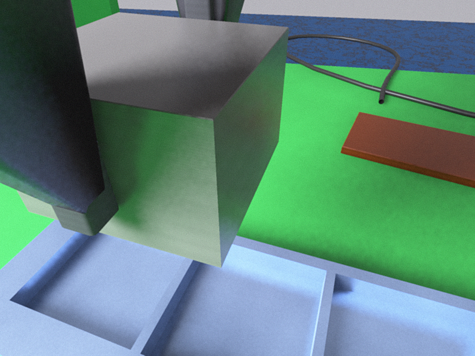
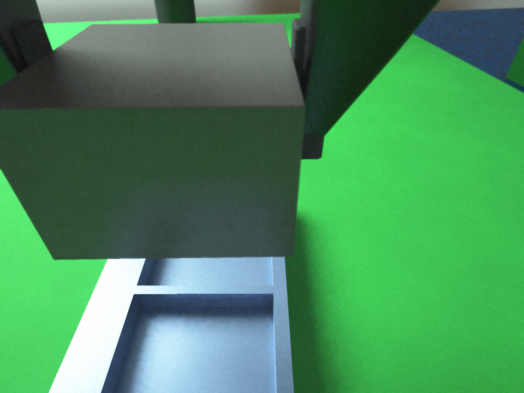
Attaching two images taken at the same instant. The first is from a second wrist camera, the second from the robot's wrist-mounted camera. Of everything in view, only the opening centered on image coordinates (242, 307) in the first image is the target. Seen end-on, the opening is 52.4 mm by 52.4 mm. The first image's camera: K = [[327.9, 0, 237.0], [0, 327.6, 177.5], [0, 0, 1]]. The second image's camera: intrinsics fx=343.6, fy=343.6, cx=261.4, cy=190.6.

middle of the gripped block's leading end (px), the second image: (191, 185)
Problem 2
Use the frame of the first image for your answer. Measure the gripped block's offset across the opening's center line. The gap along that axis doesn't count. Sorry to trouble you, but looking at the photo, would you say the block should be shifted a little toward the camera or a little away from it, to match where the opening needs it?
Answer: toward
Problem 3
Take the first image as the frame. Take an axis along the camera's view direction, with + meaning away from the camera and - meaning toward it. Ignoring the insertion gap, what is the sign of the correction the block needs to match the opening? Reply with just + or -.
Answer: -
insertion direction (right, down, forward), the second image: [0.00, 0.78, 0.63]
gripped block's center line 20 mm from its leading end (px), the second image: (180, 118)
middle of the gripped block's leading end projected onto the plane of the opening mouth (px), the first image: (188, 282)
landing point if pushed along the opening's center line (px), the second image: (210, 300)
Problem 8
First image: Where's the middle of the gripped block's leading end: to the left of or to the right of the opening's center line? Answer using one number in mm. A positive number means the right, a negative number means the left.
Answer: -19.4
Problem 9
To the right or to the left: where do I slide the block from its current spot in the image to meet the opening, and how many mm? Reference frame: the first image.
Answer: To the right, 19.4 mm
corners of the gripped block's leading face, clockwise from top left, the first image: (28, 212), (140, 117), (278, 142), (221, 268)
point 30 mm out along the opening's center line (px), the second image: (178, 312)
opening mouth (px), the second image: (192, 365)
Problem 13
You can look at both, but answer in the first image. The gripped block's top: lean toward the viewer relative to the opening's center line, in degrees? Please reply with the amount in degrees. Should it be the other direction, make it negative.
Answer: 0
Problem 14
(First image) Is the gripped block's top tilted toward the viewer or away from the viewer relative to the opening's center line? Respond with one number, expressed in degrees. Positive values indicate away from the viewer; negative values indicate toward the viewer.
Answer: 0
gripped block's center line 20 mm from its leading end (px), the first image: (159, 108)
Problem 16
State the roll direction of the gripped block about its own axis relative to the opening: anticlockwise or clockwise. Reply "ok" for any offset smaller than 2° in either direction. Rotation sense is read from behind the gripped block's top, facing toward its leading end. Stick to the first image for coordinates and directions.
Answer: ok
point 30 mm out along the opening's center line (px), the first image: (243, 255)
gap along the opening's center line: 53.8 mm
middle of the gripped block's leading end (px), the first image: (170, 172)
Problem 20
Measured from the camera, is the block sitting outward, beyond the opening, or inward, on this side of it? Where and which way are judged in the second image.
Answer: Outward
